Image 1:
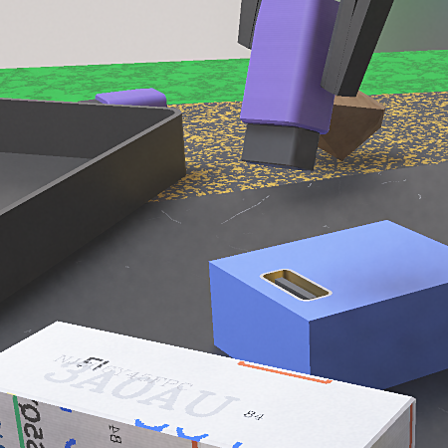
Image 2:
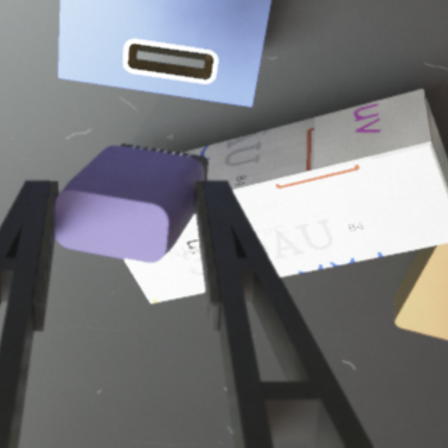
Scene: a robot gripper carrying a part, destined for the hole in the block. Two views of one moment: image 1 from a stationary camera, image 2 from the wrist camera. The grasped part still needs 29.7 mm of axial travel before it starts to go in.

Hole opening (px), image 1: (295, 284)
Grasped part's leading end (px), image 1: (276, 166)
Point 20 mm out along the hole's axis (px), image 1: (292, 201)
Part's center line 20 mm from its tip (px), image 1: (292, 73)
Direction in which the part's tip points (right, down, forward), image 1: [-0.18, 0.98, 0.13]
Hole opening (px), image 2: (170, 61)
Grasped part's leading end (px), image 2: (162, 165)
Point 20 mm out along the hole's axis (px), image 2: (158, 113)
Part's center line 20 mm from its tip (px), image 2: (134, 197)
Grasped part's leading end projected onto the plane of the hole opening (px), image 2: (179, 83)
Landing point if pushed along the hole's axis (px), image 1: (280, 293)
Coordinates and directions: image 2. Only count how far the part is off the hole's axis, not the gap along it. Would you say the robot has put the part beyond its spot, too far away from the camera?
Yes
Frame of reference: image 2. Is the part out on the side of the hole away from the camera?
Yes
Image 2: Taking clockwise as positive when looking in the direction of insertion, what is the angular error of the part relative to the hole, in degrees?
-4.8°
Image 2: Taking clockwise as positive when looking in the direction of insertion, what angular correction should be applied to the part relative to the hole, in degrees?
4.8°
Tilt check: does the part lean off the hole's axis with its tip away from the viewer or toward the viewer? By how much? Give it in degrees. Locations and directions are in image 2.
19.4 degrees away
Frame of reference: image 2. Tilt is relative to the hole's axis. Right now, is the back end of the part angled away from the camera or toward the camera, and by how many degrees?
Toward the camera, 19.4 degrees
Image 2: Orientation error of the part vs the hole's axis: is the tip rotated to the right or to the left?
Right
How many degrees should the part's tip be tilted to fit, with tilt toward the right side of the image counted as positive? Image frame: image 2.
-10.9°
